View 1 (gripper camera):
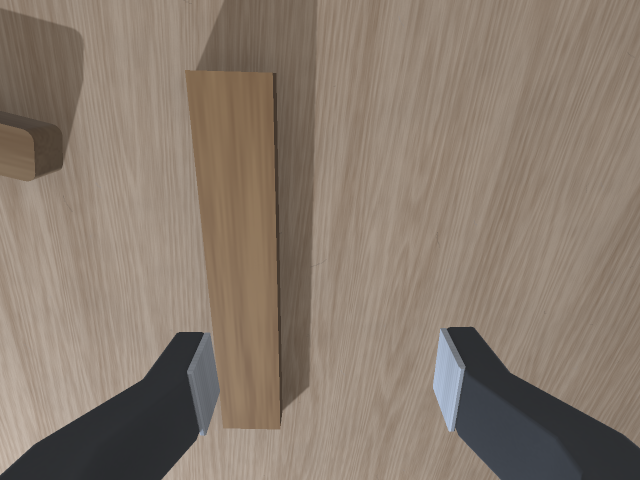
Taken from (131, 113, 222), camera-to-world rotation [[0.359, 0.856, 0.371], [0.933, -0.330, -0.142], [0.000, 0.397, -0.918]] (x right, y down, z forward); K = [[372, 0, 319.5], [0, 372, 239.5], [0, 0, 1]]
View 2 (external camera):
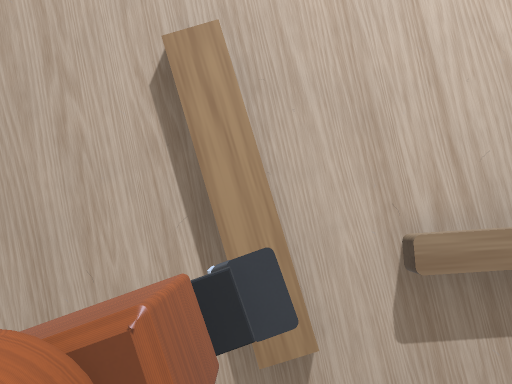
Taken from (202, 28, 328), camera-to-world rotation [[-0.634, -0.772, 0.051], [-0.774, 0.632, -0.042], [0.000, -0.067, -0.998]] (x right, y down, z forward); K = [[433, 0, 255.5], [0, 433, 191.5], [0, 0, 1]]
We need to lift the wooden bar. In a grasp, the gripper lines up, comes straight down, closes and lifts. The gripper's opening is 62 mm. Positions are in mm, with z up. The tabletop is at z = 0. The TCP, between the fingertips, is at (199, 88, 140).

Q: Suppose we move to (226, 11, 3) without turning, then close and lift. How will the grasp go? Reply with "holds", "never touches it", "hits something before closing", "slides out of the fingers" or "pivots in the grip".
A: hits something before closing

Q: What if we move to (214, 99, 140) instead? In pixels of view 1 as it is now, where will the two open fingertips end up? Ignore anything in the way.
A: (273, 388) and (486, 384)

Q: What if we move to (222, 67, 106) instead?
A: (217, 358) and (373, 355)

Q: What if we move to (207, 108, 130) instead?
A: (292, 340) and (495, 337)

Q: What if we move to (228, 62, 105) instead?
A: (213, 372) and (365, 369)

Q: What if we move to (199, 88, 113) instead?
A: (235, 308) and (413, 304)

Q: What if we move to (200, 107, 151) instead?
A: (271, 373) and (523, 369)

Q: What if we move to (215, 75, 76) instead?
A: (242, 298) and (376, 296)

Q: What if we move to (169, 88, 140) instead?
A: (160, 274) and (406, 269)
